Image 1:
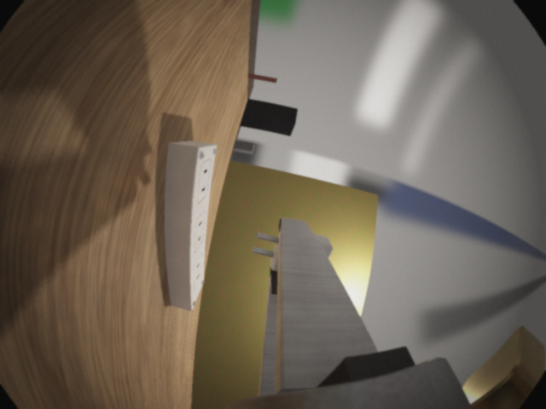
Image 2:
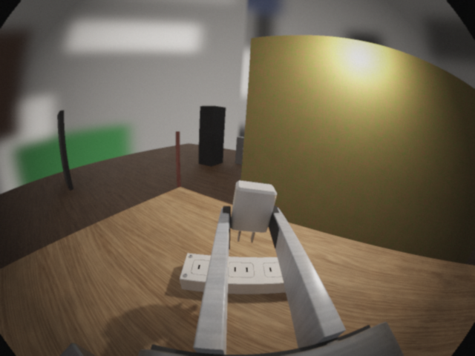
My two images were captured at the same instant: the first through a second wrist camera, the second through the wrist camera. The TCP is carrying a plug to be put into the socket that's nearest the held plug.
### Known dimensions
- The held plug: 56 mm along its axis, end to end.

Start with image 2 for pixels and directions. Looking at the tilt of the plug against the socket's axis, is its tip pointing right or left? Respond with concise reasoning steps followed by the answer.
Tip at x=244, y=240
50 mm back along its center line: x=255, y=192
If it were straight, that would be at x=250, y=191
The difference has a component of 4.5 px right
At about 1.25 px/mm, that's 4.5 / 1.25 = 3.6 mm
Its back end leans asin(3.6 / 50) = 4° that way, so its tip points left
Answer: Left
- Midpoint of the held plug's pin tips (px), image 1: x=254, y=242
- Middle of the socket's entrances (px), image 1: x=199, y=231
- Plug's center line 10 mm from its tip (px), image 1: x=267, y=245
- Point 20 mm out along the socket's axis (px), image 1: x=225, y=237
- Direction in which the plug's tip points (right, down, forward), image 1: [-0.96, -0.26, -0.09]
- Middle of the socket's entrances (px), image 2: x=241, y=269
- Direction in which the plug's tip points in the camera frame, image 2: [-0.14, 0.93, 0.35]
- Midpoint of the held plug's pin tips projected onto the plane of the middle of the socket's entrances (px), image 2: x=241, y=269
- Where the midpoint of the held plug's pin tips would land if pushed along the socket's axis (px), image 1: x=200, y=230
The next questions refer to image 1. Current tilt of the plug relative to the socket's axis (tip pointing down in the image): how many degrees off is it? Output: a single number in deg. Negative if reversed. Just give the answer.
-4
